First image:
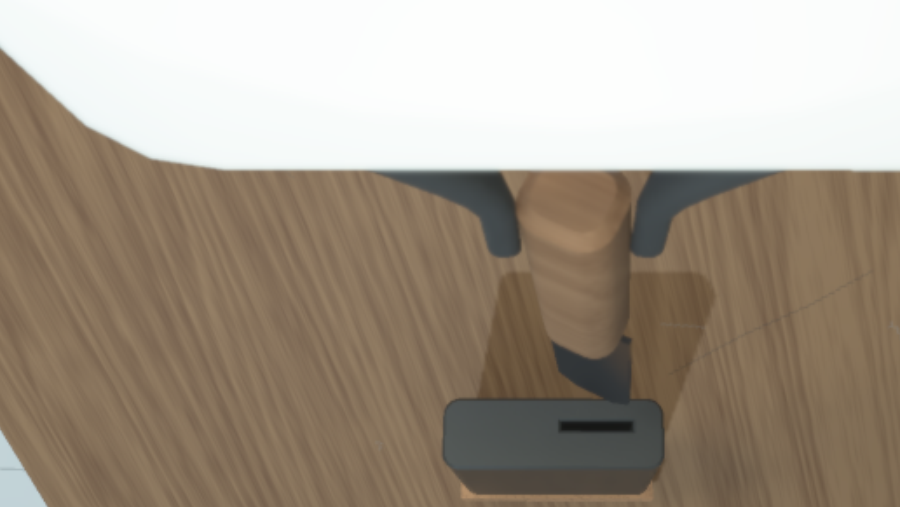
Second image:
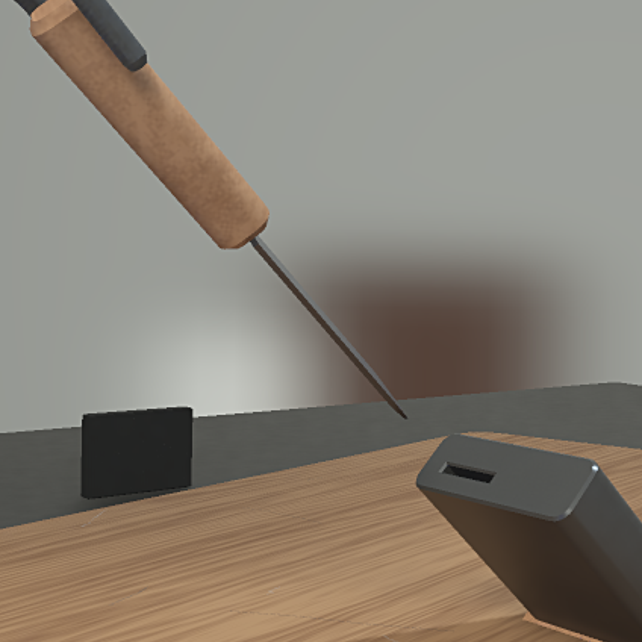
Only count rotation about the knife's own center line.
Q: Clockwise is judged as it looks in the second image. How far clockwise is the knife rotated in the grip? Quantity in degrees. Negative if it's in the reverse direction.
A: 26
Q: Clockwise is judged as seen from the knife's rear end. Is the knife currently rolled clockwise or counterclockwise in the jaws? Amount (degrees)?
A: Clockwise, 26 degrees
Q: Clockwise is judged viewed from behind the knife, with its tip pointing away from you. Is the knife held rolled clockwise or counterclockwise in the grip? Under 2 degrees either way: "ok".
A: Clockwise
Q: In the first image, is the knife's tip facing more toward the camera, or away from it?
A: Away
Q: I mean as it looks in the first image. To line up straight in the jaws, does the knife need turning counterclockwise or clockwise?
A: Counterclockwise
